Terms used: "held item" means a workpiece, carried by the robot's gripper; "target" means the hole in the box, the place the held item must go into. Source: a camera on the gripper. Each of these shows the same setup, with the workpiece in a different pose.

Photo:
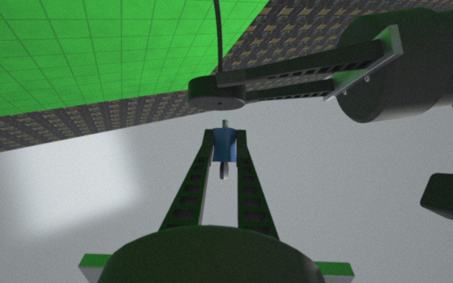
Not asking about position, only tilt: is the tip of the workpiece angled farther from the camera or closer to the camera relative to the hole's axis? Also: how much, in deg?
0.0°
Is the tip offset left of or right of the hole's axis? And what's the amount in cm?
Right, 0.49 cm
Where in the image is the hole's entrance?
x=219, y=103

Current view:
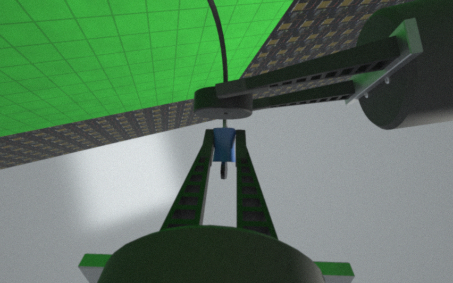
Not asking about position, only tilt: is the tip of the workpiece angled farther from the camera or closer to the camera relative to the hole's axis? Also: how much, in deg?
Farther, 0.2°
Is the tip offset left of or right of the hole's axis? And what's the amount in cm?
Right, 0.01 cm
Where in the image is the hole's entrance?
x=225, y=113

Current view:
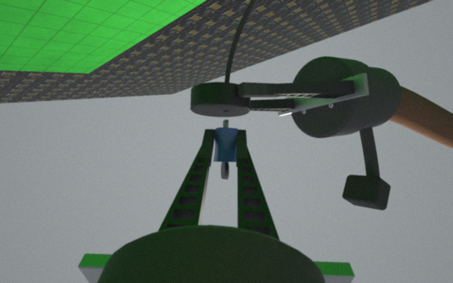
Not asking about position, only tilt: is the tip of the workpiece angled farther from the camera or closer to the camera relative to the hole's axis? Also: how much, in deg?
Farther, 0.4°
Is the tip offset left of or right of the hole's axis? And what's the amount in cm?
Left, 0.01 cm
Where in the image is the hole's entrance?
x=226, y=111

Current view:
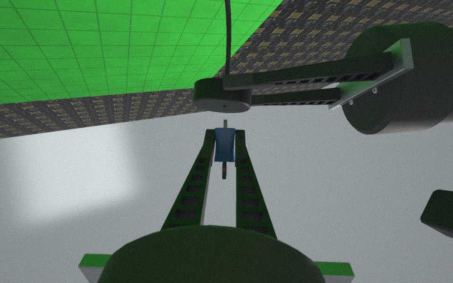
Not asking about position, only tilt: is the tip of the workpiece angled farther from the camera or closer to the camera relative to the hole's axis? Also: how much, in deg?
Farther, 0.1°
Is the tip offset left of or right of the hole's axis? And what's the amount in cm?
Right, 0.17 cm
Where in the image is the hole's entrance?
x=224, y=106
